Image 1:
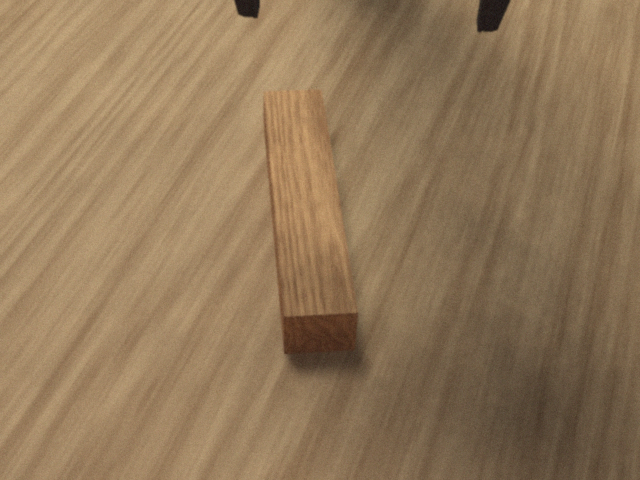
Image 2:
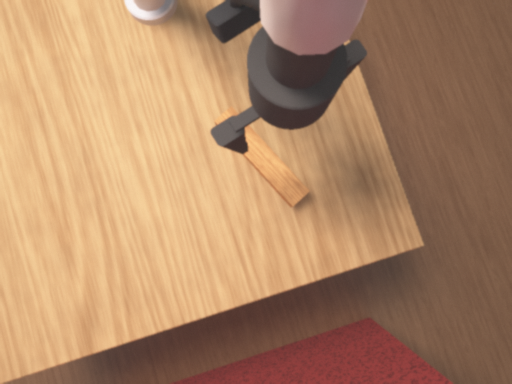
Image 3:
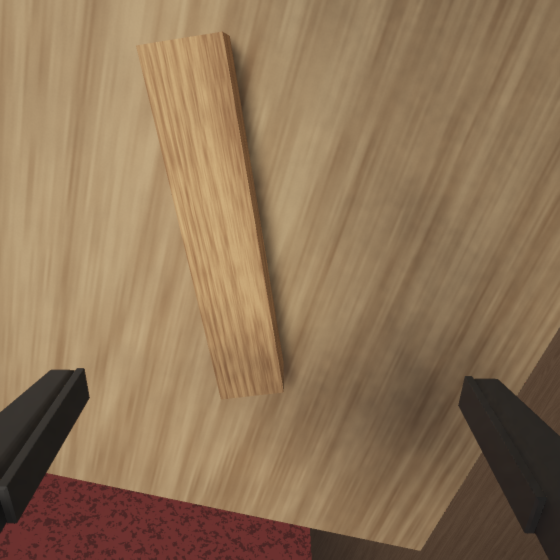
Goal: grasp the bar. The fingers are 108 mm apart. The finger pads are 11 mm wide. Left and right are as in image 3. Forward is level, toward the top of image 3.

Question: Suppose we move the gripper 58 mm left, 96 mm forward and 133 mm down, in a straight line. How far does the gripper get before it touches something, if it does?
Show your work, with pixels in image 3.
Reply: Path of the gripper's tip: (274, 386) to (151, 38)
Height above the table: 146 mm to 13 mm
Nothing is in the way.
Answer: All the way
